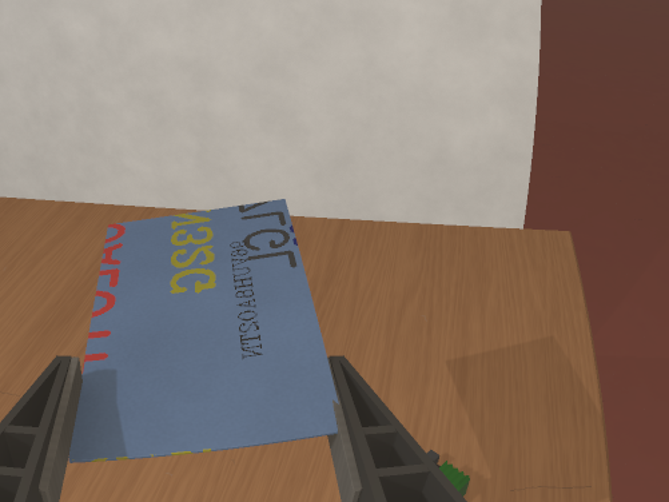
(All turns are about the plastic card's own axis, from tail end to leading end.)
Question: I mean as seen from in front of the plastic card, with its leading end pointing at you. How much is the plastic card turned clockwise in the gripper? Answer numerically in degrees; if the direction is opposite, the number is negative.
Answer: 9.0

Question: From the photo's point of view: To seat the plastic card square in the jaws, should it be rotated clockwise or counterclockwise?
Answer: Clockwise
